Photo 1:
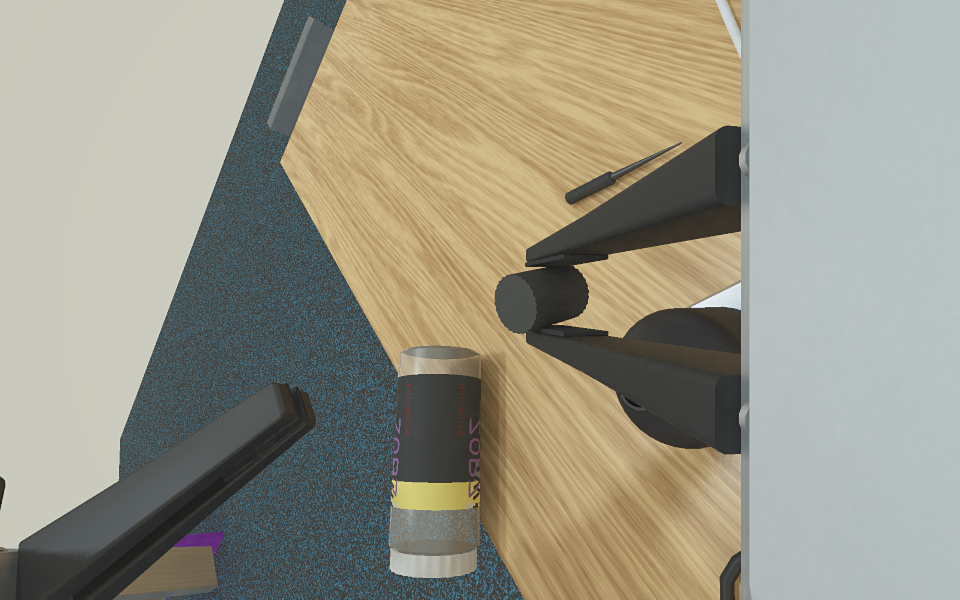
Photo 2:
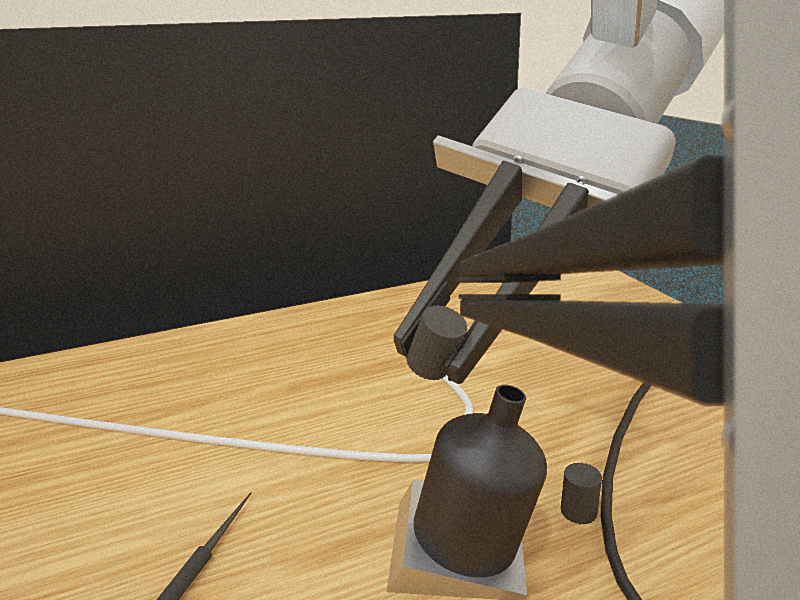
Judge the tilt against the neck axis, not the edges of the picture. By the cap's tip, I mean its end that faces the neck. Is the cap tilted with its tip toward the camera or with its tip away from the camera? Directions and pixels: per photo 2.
It's tilted 11° with its tip away from the camera.
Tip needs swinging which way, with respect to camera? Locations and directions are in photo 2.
Toward the camera.
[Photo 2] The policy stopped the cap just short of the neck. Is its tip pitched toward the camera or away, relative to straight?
Its tip is pitched away from the camera.
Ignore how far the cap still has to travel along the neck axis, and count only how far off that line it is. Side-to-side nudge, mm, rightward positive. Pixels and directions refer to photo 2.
39.5 mm
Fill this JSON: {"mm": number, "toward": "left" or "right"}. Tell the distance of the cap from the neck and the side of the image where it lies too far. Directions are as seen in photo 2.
{"mm": 39.5, "toward": "left"}
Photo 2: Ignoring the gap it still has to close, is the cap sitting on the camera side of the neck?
Yes
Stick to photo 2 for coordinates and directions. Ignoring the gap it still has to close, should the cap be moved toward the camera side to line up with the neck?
No
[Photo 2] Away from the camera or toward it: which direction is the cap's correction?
Away from the camera.
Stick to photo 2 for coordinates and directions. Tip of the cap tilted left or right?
Left
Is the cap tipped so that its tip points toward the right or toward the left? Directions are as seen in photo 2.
Its tip points toward the left.
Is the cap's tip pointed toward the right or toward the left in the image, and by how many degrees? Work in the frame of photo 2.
Toward the left, 7°
